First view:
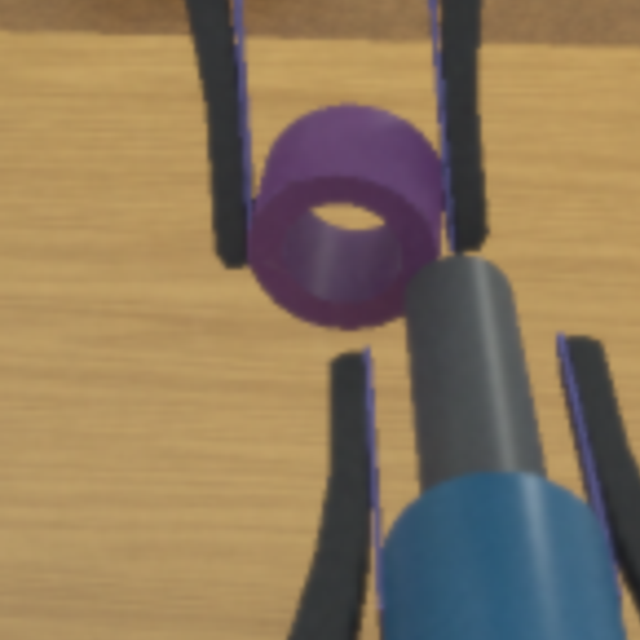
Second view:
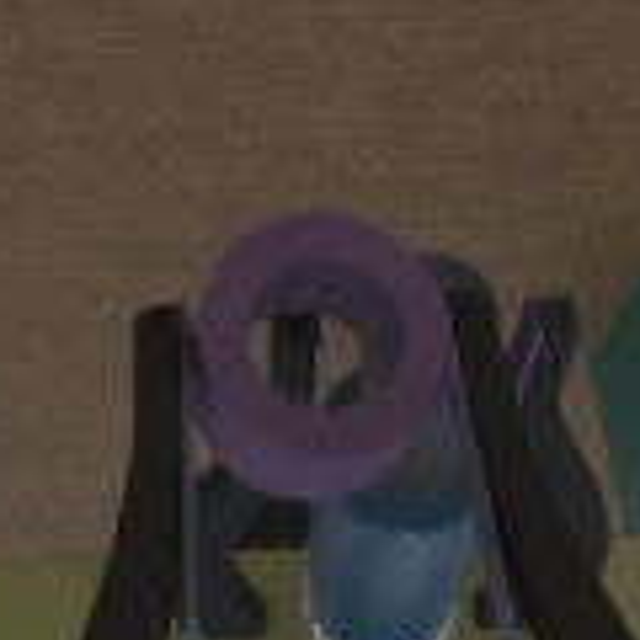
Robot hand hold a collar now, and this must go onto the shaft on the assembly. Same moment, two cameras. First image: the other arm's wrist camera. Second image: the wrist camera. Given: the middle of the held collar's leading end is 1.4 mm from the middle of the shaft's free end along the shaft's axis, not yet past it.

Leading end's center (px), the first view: [342, 254]
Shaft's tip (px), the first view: [458, 301]
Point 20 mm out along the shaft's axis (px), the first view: [445, 203]
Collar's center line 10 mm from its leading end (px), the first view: [351, 202]
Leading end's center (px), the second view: [302, 381]
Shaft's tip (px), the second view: [433, 315]
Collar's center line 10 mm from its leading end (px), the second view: [319, 346]
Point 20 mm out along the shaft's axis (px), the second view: [450, 227]
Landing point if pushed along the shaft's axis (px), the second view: [302, 386]
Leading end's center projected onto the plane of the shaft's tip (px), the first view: [342, 262]
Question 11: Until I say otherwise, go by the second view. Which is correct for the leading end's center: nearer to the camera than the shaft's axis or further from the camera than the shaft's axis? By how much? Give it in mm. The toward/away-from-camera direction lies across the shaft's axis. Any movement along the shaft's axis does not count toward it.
Nearer, 8 mm
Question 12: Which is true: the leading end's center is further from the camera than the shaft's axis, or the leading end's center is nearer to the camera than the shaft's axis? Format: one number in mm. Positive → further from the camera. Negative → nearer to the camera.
-8
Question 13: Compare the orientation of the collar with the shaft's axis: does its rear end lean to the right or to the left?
Right
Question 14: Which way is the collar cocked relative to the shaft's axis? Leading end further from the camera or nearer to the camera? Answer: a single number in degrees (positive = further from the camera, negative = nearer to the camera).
1
